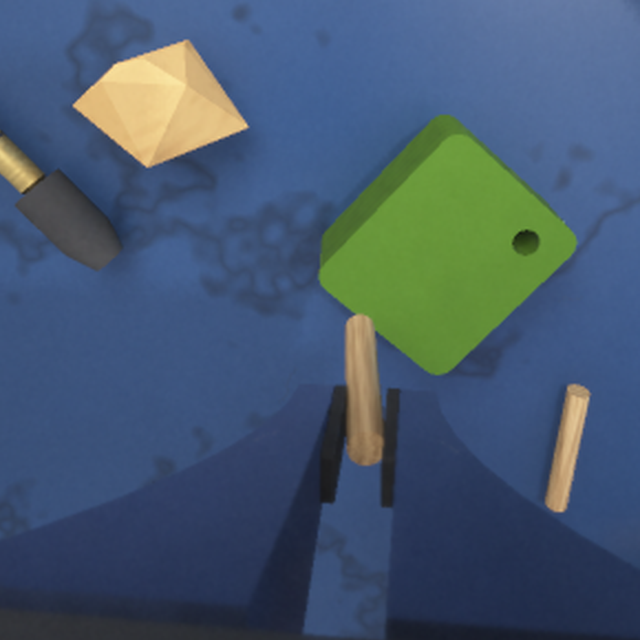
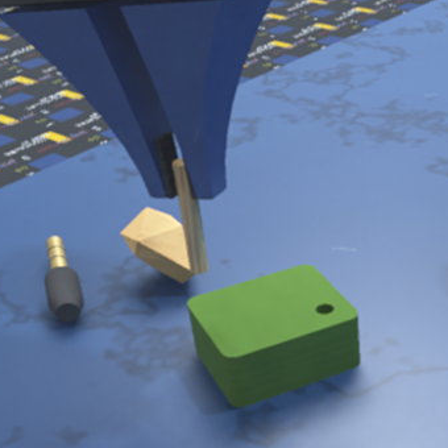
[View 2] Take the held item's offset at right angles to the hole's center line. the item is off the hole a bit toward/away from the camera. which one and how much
away, 7.4 mm
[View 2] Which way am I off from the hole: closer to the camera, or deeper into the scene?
Deeper into the scene.
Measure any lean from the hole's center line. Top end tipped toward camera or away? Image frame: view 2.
away
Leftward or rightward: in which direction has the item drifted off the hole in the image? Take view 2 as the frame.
Leftward
